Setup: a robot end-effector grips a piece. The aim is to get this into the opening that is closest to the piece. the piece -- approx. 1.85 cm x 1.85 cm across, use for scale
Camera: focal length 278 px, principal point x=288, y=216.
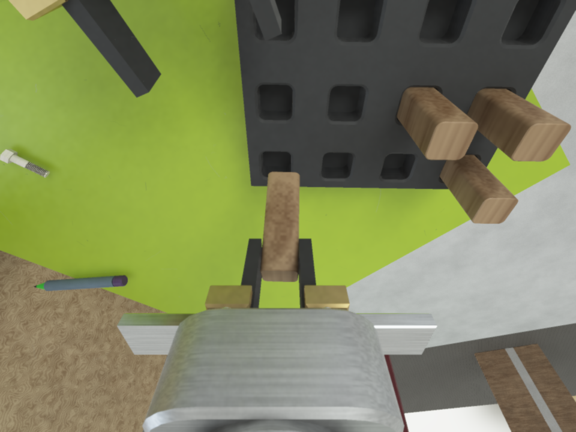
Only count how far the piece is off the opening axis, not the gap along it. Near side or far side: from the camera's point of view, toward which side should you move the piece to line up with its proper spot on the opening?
Far side
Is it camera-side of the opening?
Yes.
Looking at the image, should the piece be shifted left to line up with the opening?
Yes
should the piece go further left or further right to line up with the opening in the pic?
further left
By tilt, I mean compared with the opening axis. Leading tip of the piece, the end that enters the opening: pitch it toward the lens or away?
Away
